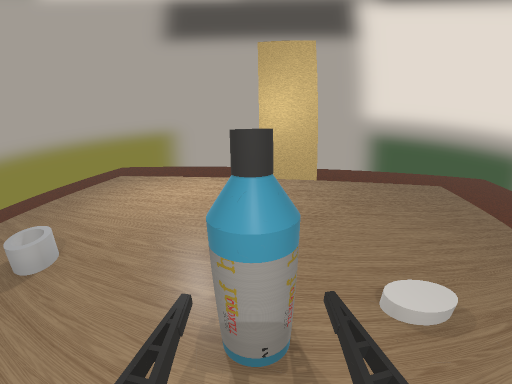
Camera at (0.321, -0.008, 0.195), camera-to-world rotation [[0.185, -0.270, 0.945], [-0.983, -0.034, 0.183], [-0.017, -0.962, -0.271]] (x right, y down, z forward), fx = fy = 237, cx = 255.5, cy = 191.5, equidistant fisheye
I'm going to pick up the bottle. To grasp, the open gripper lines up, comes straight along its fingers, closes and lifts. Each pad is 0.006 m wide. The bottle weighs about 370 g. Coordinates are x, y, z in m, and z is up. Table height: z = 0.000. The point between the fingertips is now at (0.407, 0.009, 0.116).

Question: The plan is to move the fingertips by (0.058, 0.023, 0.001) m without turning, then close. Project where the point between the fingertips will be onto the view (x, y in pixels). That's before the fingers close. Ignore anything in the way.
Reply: (241, 241)

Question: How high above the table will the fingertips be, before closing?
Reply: 0.117 m

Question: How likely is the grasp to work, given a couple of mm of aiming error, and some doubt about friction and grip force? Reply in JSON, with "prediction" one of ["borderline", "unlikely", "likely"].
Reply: {"prediction": "unlikely"}
